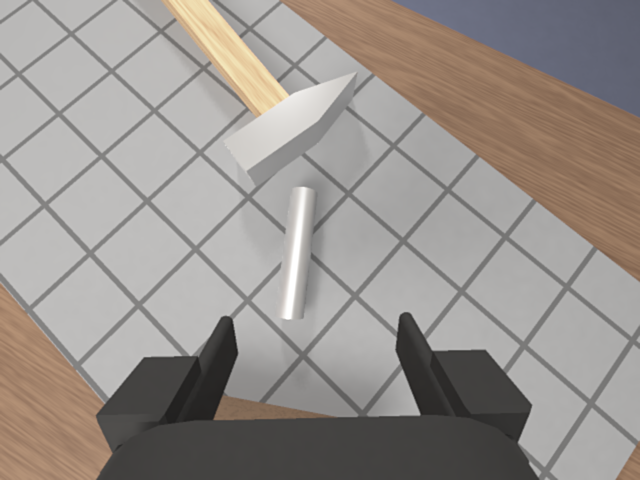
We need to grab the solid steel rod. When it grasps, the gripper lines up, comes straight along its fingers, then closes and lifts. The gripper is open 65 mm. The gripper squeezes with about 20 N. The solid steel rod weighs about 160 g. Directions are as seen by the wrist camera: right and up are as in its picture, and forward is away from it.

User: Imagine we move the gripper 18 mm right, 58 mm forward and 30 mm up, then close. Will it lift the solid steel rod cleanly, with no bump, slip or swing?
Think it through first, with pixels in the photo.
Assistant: Open fingertips: [295, 253] and [396, 251]
Their height above the table: 10 mm
Way in: a finger hits the solid steel rod at [290, 277].
Answer: No
